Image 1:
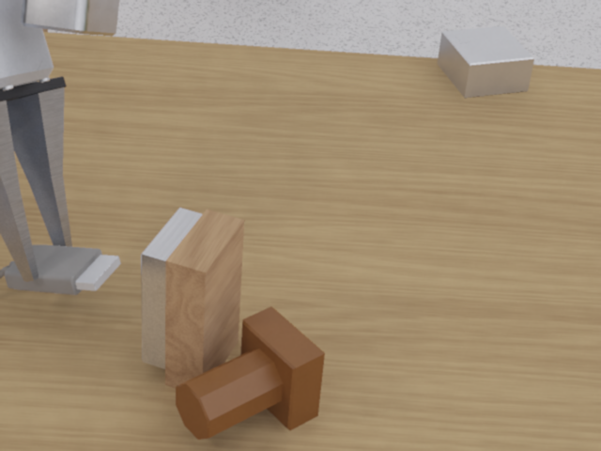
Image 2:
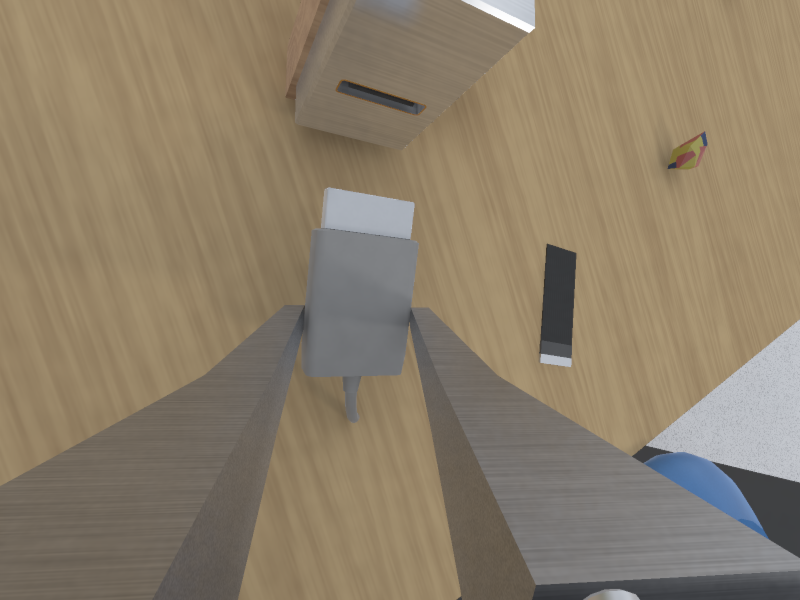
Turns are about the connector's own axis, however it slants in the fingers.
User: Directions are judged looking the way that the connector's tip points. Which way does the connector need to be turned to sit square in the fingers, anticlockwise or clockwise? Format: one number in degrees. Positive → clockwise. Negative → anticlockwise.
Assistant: -18
